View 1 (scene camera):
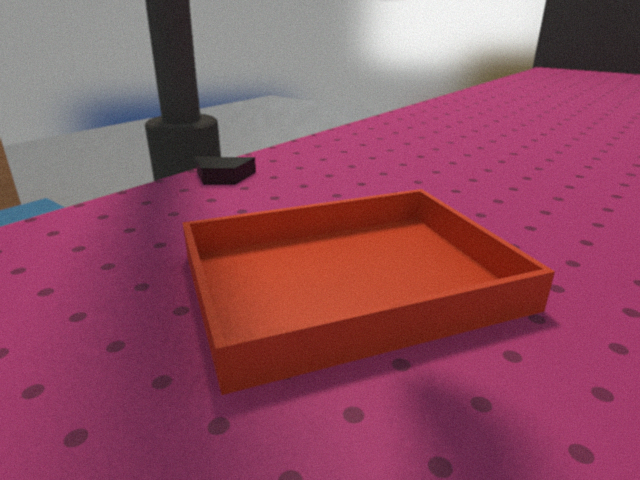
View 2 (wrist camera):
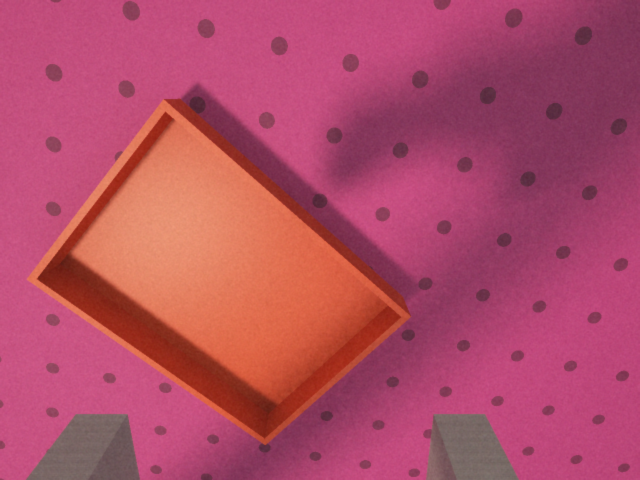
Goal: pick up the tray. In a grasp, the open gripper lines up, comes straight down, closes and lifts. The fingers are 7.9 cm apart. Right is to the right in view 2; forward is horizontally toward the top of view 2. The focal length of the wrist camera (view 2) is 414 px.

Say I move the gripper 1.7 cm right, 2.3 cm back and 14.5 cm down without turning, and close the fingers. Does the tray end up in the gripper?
No
